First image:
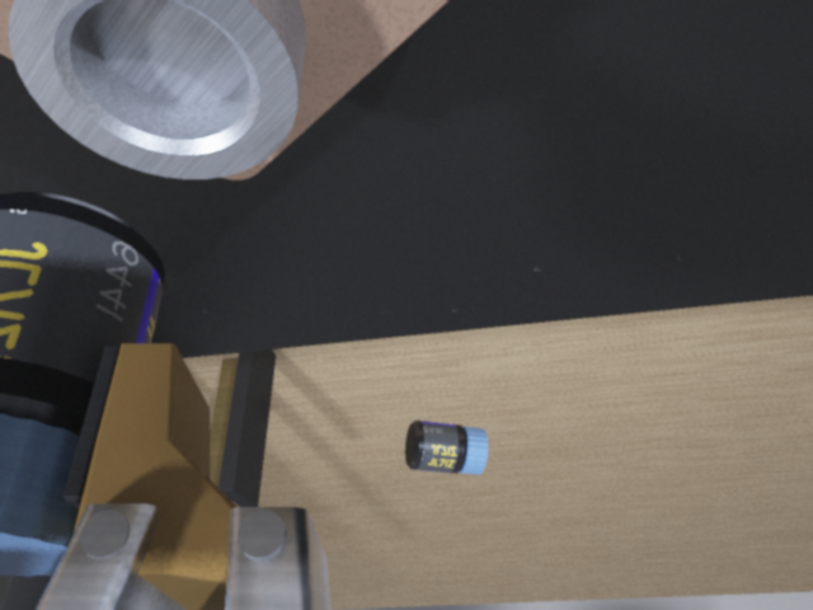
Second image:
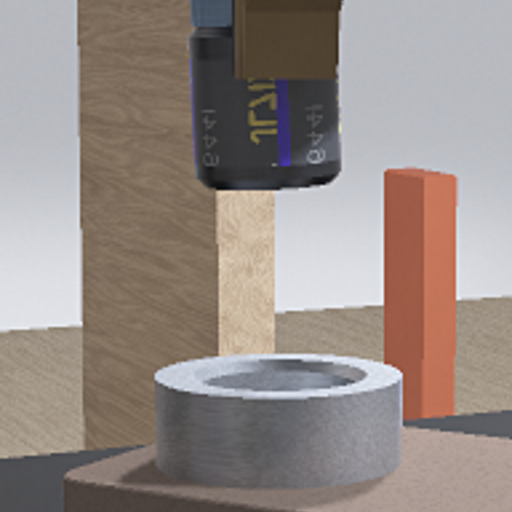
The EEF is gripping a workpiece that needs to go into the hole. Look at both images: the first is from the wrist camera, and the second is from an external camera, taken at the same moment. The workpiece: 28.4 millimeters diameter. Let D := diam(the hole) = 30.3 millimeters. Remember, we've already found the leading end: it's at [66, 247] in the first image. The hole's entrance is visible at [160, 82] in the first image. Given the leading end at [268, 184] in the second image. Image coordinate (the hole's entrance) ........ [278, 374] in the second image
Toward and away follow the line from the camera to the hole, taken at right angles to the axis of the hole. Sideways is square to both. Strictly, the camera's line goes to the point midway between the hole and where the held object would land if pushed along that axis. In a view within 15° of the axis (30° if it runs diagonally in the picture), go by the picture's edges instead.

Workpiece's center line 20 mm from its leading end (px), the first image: [25, 371]
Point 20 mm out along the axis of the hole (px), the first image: [135, 164]
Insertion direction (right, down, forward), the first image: [0.00, -0.83, 0.56]
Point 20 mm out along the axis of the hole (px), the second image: [278, 271]
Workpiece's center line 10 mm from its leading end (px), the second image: [266, 132]
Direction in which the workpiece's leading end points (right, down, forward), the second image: [0.03, 0.99, 0.14]
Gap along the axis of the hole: 36.2 mm
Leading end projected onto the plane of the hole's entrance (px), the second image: [269, 368]
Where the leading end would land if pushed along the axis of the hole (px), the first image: [123, 84]

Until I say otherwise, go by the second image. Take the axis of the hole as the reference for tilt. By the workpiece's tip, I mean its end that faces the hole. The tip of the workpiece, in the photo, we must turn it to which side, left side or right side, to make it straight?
left

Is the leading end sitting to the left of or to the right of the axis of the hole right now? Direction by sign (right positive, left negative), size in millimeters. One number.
-1.9

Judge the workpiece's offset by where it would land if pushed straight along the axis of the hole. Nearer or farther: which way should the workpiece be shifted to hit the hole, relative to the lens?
Nearer

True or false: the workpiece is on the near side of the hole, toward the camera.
False
